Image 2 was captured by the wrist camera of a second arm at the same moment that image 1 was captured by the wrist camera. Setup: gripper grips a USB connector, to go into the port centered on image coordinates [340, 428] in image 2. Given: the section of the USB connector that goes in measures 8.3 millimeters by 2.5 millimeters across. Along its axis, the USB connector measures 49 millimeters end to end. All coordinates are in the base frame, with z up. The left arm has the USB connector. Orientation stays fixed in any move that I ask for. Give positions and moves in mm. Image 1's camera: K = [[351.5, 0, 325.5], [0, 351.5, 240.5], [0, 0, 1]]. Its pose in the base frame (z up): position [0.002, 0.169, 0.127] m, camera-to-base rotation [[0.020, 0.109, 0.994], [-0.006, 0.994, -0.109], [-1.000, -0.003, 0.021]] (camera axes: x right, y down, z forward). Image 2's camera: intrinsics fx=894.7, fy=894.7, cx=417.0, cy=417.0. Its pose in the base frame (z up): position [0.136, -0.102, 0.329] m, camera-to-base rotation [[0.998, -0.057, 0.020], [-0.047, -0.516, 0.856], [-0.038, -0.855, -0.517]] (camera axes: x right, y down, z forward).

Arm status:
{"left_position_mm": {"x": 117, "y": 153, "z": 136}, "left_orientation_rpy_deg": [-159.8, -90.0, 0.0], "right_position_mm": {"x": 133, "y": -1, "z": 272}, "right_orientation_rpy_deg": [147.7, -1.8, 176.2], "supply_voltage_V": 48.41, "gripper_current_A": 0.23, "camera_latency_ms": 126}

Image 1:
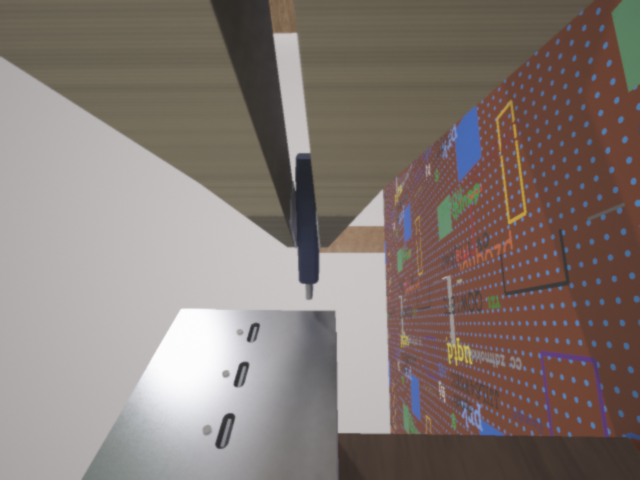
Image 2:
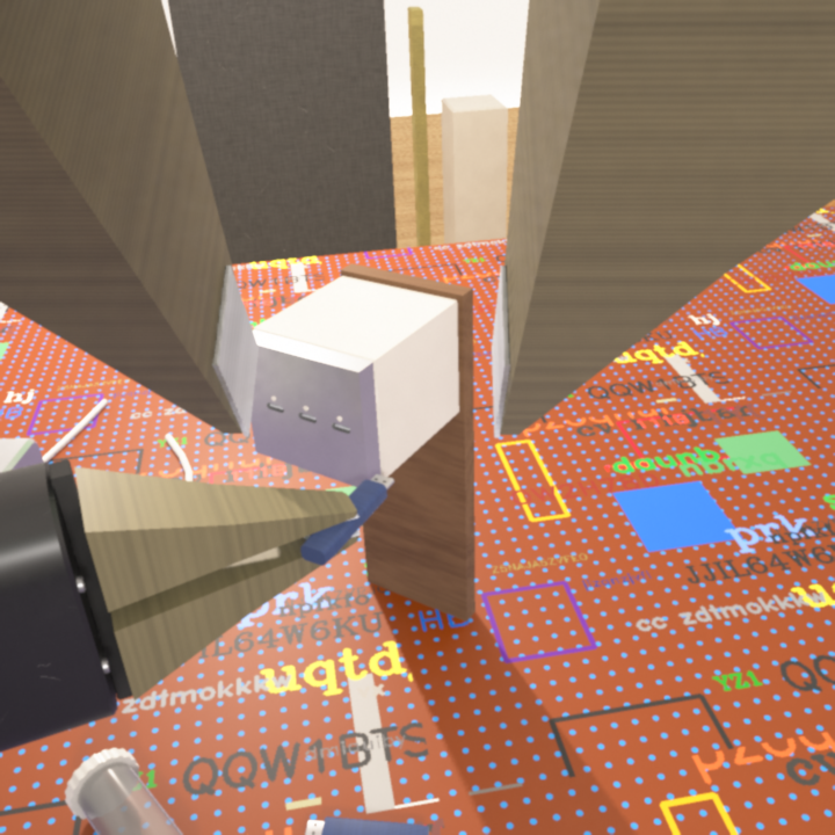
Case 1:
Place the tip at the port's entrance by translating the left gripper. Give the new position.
{"x": 102, "y": 164, "z": 152}

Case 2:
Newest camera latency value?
126 ms

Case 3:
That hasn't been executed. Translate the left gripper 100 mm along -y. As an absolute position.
{"x": 117, "y": 53, "z": 136}
